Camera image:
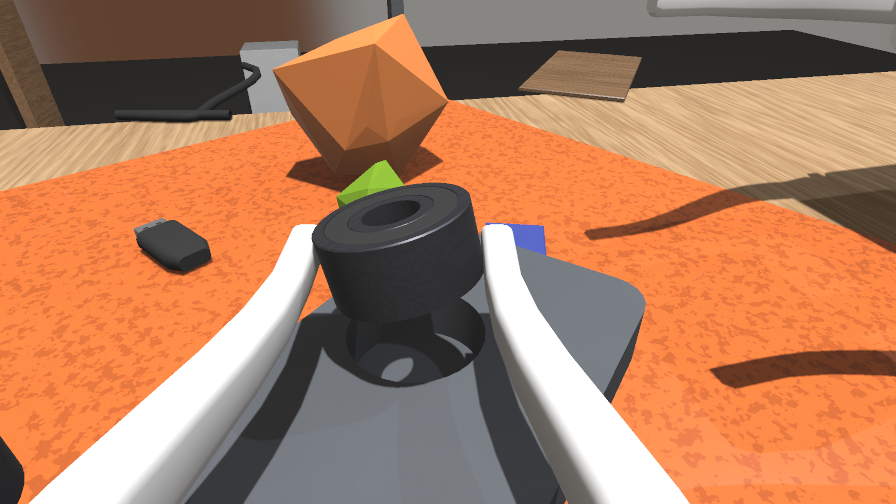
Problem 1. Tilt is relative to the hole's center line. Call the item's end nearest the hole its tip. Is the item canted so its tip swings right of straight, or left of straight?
Right
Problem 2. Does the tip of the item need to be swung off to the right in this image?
No.
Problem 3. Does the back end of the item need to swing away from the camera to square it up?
No
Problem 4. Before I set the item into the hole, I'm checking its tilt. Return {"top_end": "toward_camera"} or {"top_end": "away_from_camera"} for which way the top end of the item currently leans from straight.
{"top_end": "away_from_camera"}
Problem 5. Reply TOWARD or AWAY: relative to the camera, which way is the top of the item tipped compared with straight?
AWAY
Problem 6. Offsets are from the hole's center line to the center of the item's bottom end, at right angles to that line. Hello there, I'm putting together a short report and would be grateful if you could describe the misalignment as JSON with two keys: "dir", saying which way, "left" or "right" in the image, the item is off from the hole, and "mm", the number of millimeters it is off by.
{"dir": "left", "mm": 1}
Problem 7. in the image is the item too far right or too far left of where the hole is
too far left
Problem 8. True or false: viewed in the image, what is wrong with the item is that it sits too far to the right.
False
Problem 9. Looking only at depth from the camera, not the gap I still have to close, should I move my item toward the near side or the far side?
Toward the far side.
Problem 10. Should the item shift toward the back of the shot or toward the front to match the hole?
Toward the back
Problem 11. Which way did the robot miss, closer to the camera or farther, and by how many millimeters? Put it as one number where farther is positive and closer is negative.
-4 mm
